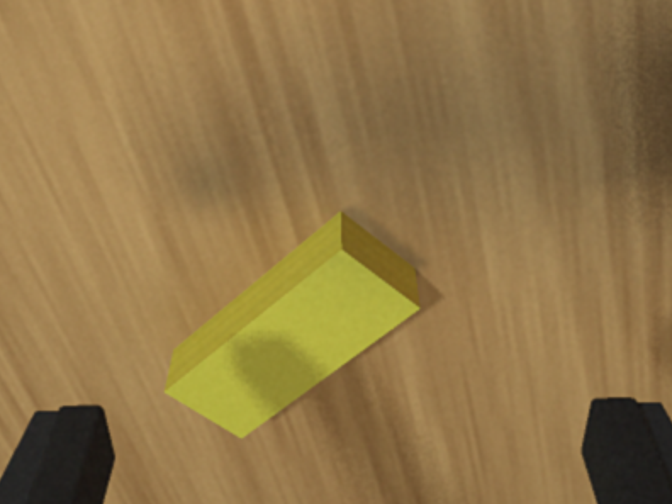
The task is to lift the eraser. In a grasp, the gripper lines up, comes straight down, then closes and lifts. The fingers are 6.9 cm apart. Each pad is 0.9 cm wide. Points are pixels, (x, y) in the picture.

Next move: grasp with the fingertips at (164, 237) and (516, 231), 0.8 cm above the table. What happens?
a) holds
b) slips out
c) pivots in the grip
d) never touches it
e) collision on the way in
b
